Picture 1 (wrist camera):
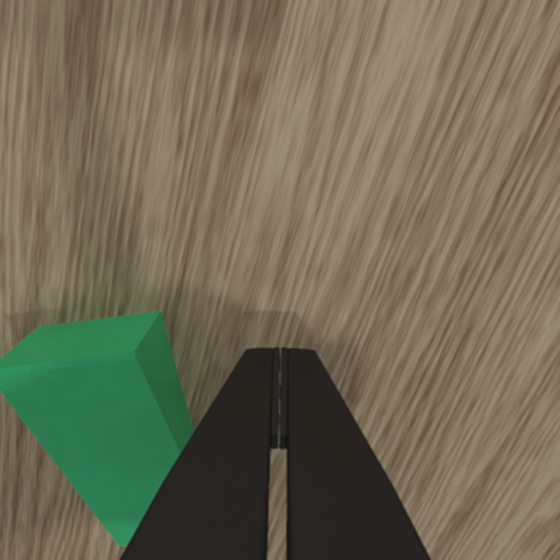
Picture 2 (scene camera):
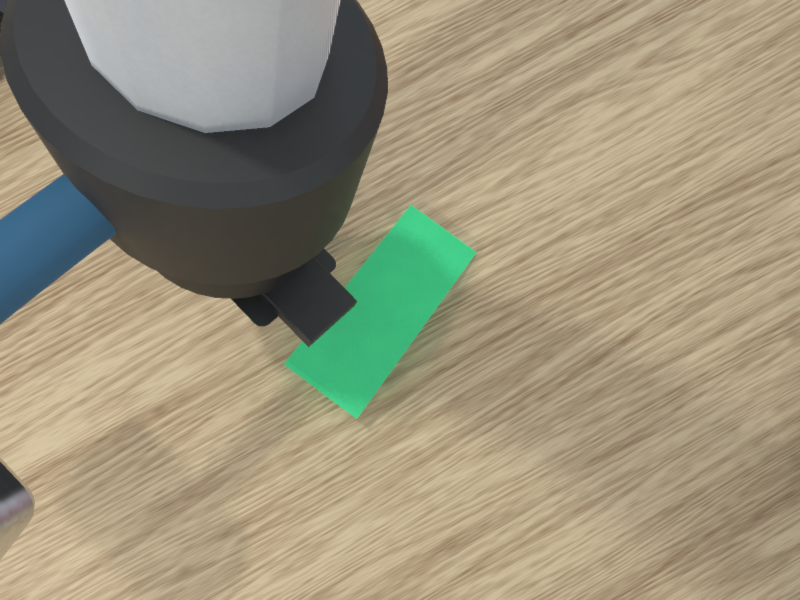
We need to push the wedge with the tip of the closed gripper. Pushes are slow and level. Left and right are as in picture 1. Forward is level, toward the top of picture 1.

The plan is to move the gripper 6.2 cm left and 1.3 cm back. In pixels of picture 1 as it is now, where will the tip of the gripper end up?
(63, 393)

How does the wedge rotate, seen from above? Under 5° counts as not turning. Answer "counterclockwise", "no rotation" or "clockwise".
counterclockwise
